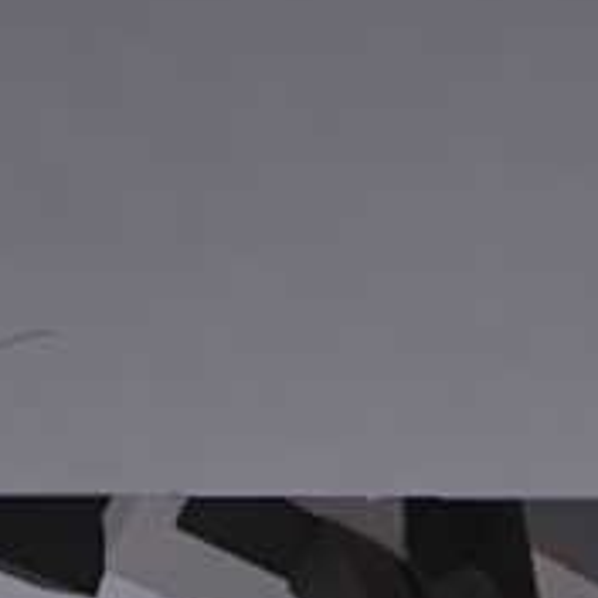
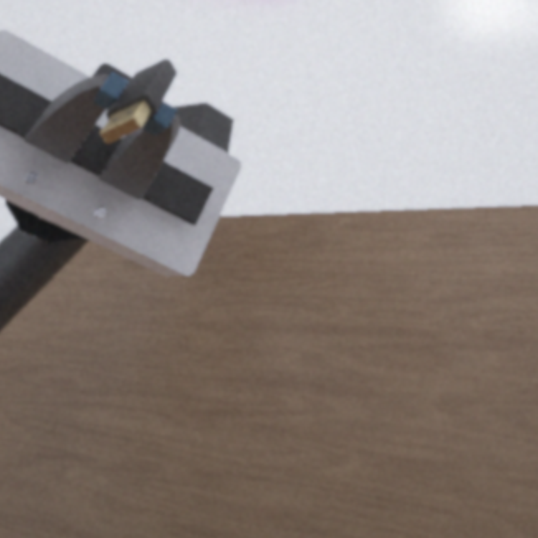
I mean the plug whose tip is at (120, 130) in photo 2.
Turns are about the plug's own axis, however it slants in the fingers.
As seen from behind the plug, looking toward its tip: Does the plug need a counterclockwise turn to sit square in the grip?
no
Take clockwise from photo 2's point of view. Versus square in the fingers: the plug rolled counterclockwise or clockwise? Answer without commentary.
clockwise
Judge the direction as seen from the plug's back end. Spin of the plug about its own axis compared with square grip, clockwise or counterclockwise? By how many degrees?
30 degrees counterclockwise
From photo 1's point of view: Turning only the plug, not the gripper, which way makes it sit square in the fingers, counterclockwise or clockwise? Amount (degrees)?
30 degrees clockwise
